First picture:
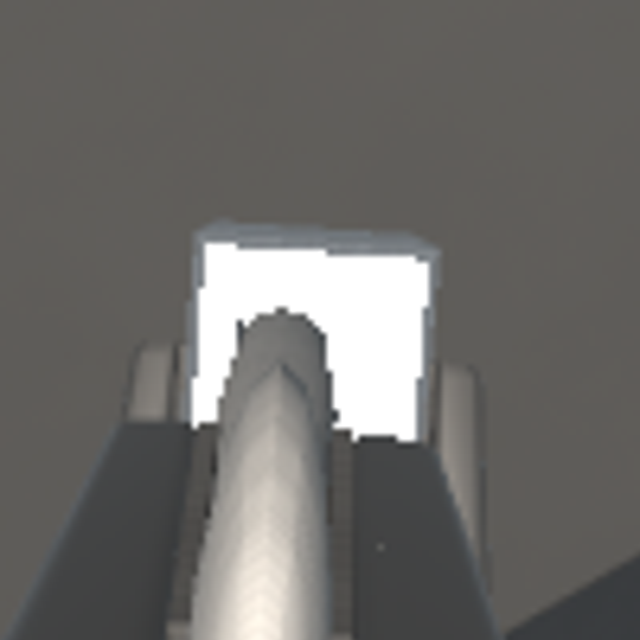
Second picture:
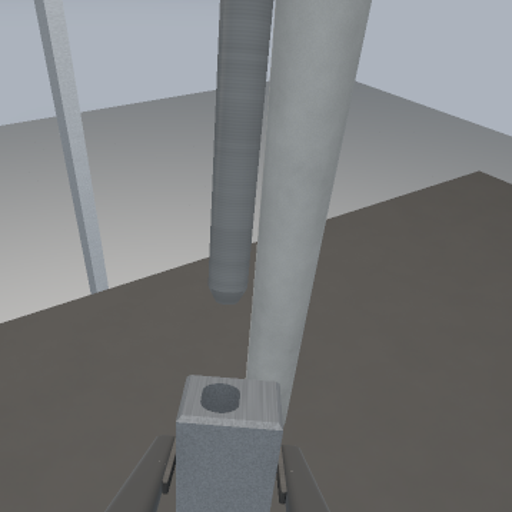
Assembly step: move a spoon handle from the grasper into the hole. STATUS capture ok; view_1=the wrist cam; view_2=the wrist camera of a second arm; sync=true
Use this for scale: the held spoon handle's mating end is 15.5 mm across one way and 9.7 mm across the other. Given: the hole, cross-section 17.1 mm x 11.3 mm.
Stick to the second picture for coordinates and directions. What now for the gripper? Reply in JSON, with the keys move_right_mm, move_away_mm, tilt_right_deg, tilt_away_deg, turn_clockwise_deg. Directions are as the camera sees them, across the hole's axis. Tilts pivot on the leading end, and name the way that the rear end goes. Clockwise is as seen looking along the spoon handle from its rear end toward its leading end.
{"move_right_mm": 0.0, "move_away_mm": 0.0, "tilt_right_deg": 0, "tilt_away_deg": 0, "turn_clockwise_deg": 0}

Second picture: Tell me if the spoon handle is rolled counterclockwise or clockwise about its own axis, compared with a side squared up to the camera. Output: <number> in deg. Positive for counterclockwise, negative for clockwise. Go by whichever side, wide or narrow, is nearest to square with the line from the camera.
-2

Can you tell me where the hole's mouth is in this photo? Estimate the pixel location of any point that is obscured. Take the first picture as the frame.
(281, 355)

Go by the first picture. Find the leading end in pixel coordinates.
(279, 377)

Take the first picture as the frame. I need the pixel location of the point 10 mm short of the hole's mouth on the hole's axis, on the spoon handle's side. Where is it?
(280, 362)

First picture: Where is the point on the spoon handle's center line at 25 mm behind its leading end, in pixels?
(277, 401)

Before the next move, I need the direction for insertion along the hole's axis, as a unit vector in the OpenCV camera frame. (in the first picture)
[0.06, -0.15, 0.99]

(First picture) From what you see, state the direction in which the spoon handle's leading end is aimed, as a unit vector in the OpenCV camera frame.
[0.06, -0.15, 0.99]

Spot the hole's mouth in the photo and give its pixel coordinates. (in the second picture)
(220, 397)

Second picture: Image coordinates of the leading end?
(227, 298)

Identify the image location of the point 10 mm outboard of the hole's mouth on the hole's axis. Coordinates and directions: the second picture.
(222, 366)

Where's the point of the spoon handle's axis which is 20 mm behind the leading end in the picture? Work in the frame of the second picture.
(233, 211)

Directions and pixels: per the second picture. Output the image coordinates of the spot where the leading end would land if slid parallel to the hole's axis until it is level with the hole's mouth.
(220, 397)

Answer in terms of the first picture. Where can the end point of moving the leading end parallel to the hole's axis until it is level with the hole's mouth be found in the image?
(281, 355)
